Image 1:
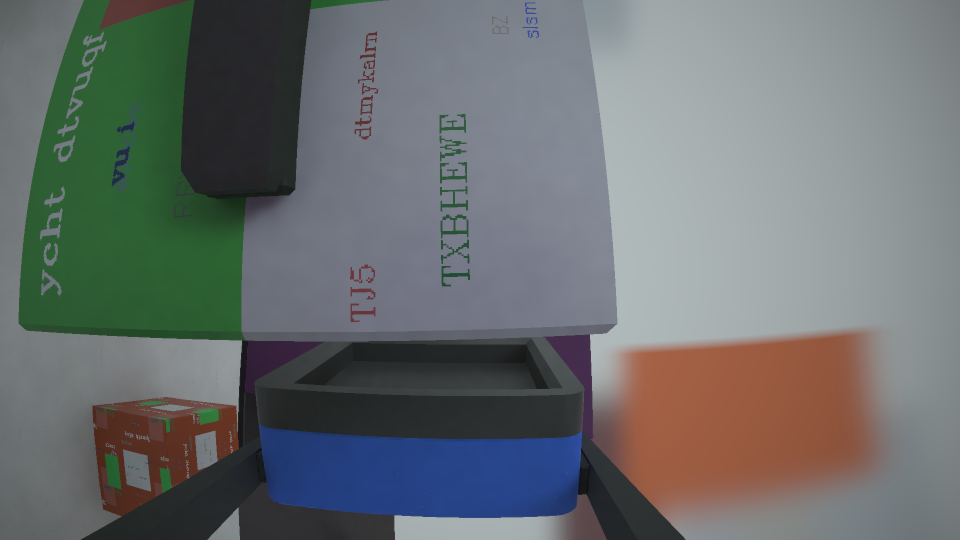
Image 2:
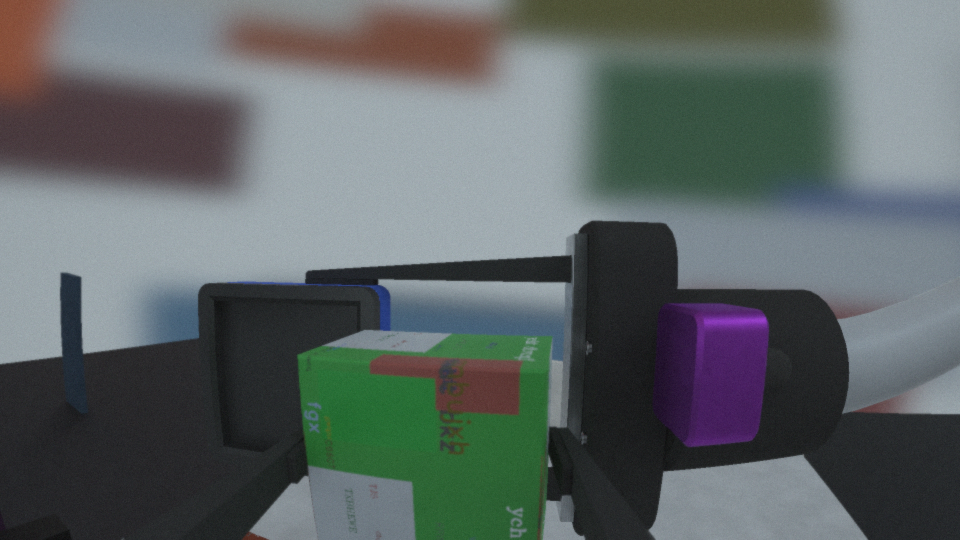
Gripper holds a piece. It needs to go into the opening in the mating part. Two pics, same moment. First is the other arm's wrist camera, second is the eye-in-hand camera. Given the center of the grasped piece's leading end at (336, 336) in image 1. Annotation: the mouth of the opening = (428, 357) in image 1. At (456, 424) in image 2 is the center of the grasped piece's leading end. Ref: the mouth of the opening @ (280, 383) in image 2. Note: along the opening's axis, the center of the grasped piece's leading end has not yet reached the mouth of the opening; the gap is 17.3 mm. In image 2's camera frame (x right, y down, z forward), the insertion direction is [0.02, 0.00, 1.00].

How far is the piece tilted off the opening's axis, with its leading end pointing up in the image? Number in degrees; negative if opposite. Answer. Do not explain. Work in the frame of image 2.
1.6

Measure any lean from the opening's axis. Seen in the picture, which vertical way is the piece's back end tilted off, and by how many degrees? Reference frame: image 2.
Down, 1.6°

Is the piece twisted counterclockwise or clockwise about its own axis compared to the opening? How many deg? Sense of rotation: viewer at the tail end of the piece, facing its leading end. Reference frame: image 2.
counterclockwise, 0.7°

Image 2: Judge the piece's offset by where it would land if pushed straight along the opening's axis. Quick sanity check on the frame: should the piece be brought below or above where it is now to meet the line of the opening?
Above

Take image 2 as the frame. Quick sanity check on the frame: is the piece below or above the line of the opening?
Below

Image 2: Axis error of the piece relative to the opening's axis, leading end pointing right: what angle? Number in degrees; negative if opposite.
8.9

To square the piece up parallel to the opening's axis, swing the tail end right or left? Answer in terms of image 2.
right
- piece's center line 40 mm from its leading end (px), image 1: (345, 75)
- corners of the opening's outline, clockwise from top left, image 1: (284, 380), (352, 337), (525, 338), (552, 386)
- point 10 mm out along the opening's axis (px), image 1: (427, 322)
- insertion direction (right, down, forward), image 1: [0.00, 1.00, 0.03]
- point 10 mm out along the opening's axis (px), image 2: (269, 390)
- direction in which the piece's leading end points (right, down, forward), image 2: [0.17, -0.03, 0.98]
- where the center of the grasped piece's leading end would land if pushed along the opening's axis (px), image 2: (459, 408)
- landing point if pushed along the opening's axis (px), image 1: (344, 452)

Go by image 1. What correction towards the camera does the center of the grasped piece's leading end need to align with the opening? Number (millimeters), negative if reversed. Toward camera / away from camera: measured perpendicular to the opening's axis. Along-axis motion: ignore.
-65.7

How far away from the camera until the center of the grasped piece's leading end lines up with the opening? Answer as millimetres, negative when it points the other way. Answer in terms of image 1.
65.7
